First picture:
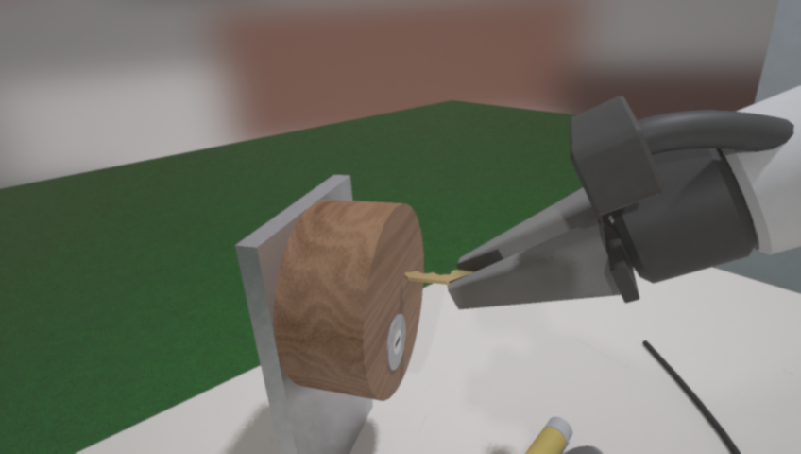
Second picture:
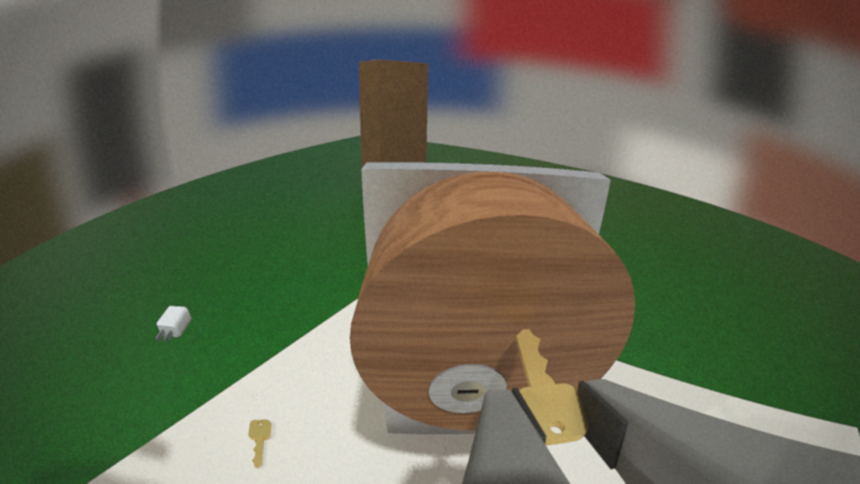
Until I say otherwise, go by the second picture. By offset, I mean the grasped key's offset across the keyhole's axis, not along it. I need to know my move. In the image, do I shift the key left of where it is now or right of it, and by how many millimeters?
Left of it, 25.7 mm
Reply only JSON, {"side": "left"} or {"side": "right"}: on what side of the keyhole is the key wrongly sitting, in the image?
{"side": "right"}
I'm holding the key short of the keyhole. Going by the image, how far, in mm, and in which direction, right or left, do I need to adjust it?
25.7 mm, left
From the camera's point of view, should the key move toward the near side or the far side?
Toward the far side.
